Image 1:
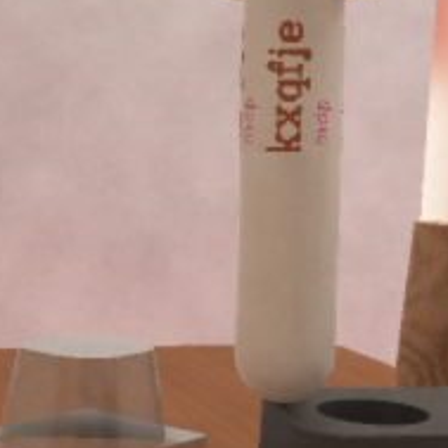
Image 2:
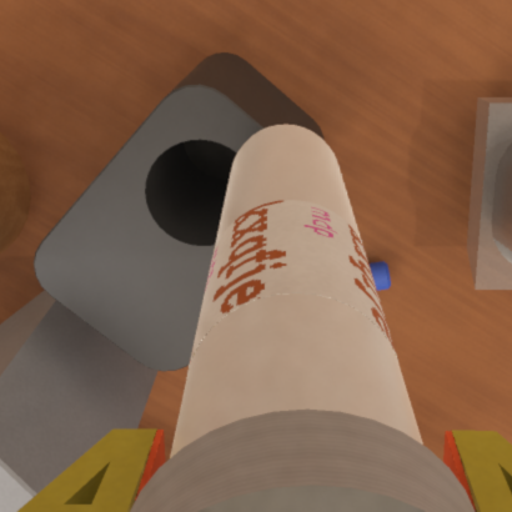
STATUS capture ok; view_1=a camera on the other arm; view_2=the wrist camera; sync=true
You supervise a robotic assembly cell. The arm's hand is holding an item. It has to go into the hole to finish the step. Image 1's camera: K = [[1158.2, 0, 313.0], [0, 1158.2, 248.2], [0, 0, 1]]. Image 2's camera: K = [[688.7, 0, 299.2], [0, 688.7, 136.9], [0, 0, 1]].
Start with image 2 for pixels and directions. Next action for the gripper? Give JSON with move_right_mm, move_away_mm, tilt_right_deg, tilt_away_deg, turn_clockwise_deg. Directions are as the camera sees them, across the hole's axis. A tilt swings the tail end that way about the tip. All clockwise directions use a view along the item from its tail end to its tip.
{"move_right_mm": -15.0, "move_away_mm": 11.4, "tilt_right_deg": -2, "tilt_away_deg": 1, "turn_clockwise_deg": 0}
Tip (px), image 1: [283, 401]
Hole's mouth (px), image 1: [373, 411]
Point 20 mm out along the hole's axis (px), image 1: [379, 315]
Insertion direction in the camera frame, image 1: [-0.06, 0.99, 0.08]
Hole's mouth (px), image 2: [201, 193]
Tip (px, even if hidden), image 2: [284, 163]
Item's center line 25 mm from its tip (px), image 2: [286, 205]
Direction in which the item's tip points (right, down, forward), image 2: [-0.03, -0.25, 0.97]
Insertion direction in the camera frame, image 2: [0.01, -0.25, 0.97]
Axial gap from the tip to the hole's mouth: 0.0 cm
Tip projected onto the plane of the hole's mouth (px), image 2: [284, 163]
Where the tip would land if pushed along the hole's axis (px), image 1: [283, 402]

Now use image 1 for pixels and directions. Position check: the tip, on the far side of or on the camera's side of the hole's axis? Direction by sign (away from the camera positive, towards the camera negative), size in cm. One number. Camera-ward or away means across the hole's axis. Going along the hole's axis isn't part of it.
0.3
